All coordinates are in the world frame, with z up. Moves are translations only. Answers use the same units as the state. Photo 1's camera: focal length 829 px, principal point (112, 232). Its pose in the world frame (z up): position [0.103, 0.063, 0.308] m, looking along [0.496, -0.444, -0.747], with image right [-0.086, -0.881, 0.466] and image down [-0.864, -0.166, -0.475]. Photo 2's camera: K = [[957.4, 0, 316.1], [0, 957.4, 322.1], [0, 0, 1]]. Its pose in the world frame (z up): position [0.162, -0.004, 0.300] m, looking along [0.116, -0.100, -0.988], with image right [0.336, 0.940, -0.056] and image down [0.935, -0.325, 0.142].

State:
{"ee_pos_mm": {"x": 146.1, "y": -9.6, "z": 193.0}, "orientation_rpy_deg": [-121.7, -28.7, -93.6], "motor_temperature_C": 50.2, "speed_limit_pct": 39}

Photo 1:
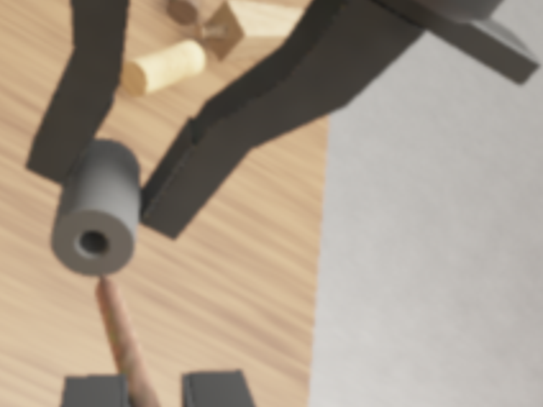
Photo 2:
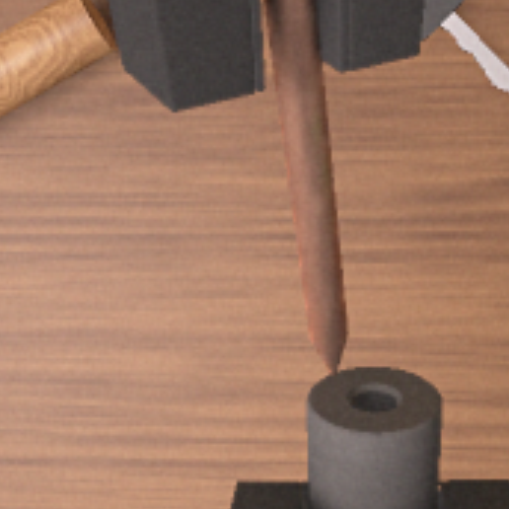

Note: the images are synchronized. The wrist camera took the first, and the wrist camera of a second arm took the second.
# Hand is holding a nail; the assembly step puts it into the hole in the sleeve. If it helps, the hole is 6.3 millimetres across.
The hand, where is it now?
{"x": 146.1, "y": -9.6, "z": 193.0}

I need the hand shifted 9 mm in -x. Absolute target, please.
{"x": 137.1, "y": -9.6, "z": 193.0}

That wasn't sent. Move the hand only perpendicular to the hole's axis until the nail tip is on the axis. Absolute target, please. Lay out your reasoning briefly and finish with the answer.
Now at {"x": 146.1, "y": -9.6, "z": 193.0}
Move by {"x": 3.7, "y": 4.9, "z": 5.7}
x: 146.1 + 3.7 = 149.8
y: -9.6 + 4.9 = -4.7
z: 193.0 + 5.7 = 198.7
=> {"x": 149.8, "y": -4.7, "z": 198.7}
